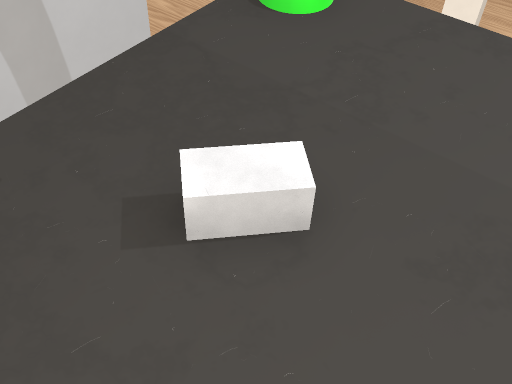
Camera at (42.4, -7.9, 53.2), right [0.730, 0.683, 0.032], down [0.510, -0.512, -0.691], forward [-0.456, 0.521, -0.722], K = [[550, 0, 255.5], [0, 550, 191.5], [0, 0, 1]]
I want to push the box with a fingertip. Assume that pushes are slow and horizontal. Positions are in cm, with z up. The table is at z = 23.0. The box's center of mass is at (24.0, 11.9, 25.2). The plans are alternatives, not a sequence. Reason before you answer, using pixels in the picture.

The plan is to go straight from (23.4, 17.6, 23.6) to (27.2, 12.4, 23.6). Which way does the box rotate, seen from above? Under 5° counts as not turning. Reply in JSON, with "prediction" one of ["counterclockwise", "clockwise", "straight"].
Center of mass: (245, 190)
Path: (288, 162) to (281, 224)
Looking along the push, its line passes 2.8 cm left of the center of mass.
Pushing on the left turns it clockwise.
Answer: {"prediction": "clockwise"}

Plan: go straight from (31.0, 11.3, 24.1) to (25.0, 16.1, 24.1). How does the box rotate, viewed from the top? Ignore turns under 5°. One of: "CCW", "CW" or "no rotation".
Center of mass: (245, 190)
Path: (314, 259) to (293, 178)
Looking along the push, its line passes 3.9 cm right of the center of mass.
Pushing on the right turns it counterclockwise.
Answer: CCW
